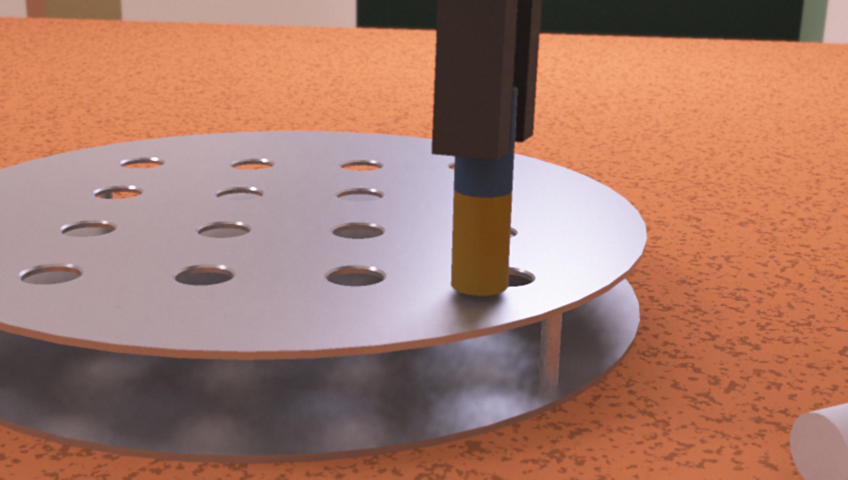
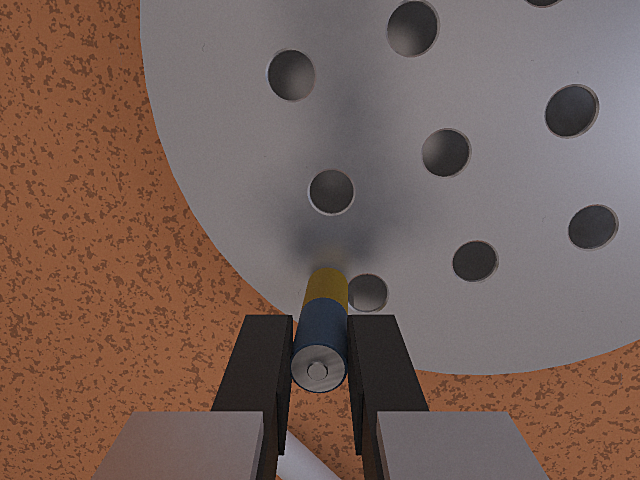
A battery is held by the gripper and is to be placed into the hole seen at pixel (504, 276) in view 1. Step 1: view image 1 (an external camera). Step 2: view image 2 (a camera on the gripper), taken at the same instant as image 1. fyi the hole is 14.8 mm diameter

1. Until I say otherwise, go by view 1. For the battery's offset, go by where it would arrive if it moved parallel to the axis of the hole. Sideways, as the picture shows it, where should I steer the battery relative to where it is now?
Further right
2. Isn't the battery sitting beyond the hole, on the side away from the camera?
No
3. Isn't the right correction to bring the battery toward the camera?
No
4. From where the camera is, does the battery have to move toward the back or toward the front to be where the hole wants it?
back
